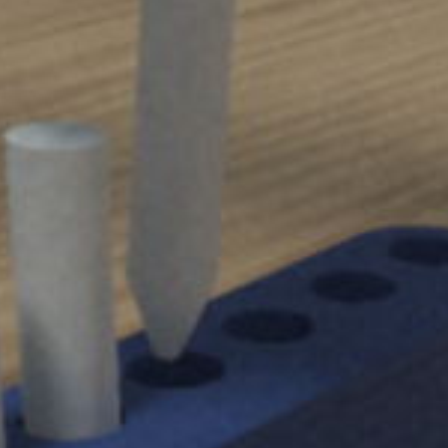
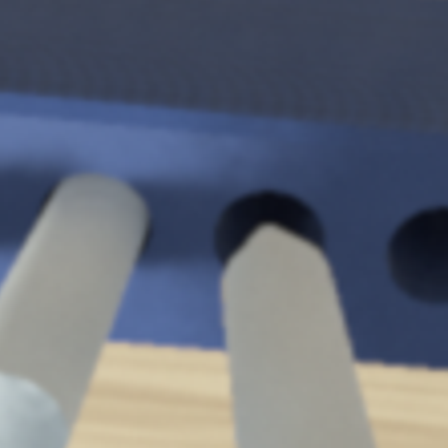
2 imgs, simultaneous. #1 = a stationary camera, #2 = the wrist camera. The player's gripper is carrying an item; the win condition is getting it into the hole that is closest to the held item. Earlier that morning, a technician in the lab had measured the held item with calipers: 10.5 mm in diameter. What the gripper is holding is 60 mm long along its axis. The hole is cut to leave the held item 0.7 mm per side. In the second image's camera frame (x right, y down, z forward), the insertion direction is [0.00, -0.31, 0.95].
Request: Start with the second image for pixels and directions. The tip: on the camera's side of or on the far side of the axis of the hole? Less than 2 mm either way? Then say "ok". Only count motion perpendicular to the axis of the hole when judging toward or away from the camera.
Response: ok
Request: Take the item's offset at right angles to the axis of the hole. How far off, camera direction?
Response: 1 mm too close to the camera.
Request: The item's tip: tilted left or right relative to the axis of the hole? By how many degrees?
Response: left, 9°
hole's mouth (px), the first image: x=175, y=369
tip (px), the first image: x=166, y=356
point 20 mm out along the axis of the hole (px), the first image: x=170, y=209
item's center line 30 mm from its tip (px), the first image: x=182, y=105
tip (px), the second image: x=268, y=237
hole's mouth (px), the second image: x=269, y=241
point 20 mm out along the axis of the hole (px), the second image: x=253, y=353
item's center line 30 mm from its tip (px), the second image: x=301, y=424
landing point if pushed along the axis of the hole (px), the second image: x=269, y=230
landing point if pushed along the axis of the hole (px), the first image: x=166, y=367
